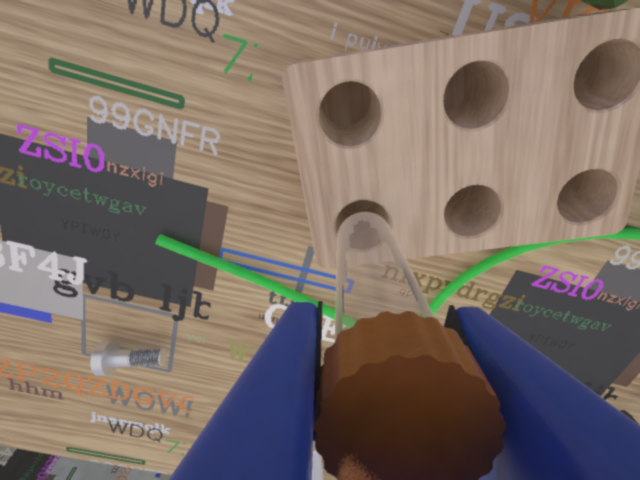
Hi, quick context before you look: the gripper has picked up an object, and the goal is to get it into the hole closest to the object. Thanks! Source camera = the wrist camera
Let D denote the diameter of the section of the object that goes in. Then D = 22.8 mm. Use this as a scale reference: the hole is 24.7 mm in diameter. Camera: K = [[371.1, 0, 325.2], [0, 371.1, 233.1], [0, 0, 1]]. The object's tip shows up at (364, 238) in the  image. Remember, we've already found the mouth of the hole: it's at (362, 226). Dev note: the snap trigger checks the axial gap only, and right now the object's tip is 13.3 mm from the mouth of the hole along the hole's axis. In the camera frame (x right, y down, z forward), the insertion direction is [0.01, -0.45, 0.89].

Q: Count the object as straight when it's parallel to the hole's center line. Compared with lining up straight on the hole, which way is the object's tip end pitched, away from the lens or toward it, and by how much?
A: Away from the lens, 10°

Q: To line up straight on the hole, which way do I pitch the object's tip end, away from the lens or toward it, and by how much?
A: Toward the lens, 10°
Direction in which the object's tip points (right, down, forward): [0.04, -0.28, 0.96]
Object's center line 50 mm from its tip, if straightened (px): (378, 315)

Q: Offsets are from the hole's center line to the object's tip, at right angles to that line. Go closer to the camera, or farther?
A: Farther.

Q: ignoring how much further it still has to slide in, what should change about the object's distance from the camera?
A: make it farther
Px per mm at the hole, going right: 2.2
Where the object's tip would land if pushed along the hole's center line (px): (361, 224)
